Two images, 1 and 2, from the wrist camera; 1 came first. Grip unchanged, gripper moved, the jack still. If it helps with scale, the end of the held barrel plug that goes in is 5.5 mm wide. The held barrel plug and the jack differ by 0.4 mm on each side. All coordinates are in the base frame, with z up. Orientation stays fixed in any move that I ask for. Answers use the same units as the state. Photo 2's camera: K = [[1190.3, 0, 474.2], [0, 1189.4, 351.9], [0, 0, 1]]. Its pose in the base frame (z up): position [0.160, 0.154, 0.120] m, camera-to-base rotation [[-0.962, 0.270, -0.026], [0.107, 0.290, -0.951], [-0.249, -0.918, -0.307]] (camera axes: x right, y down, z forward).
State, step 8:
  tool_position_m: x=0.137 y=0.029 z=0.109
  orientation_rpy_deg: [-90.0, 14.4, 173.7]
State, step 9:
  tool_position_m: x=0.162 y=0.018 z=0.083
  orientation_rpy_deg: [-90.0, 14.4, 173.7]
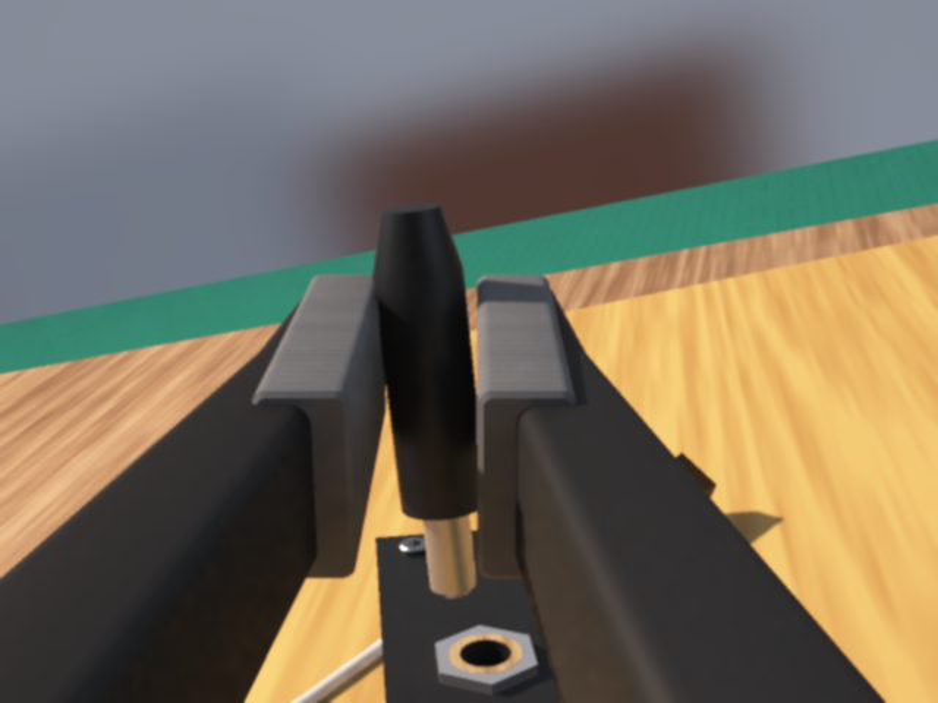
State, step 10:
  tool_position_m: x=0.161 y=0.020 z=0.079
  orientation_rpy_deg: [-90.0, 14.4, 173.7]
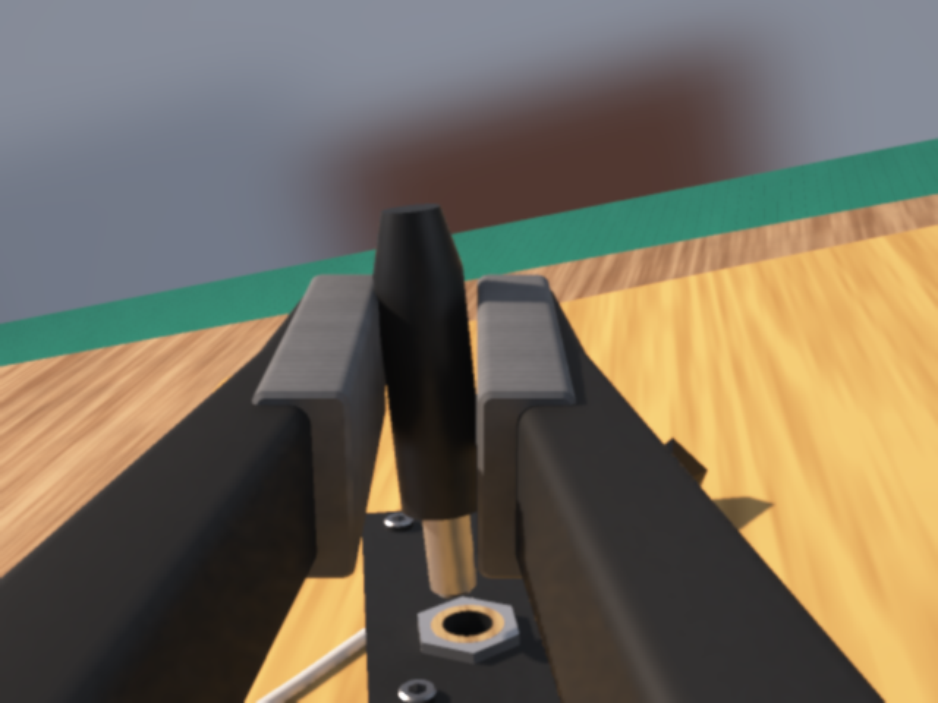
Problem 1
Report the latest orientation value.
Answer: [-90.0, 14.4, 173.7]
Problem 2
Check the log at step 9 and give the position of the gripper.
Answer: x=0.162 y=0.018 z=0.083
